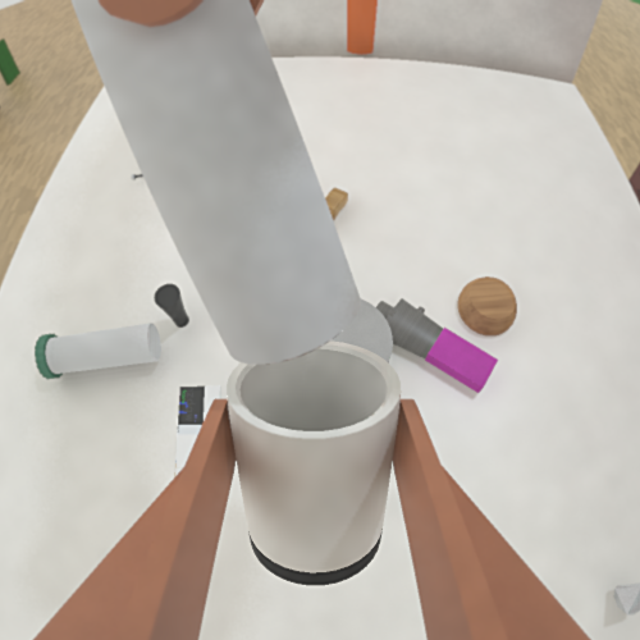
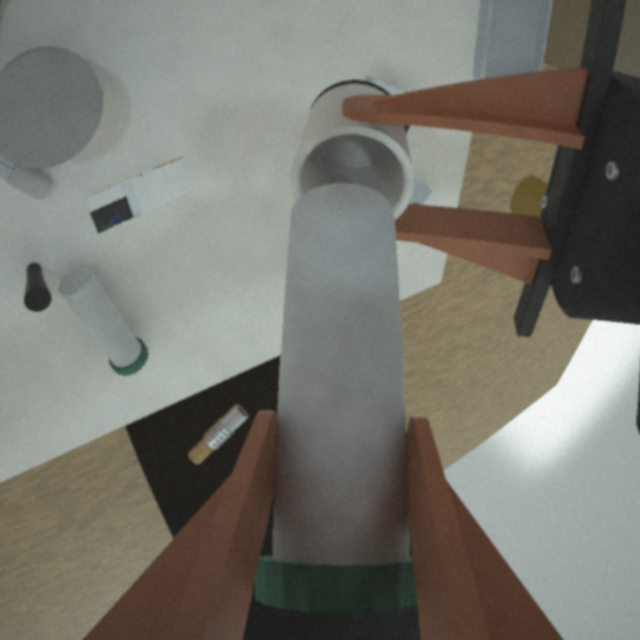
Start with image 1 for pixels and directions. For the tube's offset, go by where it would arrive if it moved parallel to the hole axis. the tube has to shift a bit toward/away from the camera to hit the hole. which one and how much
toward, 2.4 mm
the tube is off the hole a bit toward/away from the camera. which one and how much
away, 2.4 mm
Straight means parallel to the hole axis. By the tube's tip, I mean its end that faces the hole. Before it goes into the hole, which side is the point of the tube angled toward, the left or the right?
It's angled toward the right.
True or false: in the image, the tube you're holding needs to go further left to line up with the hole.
False
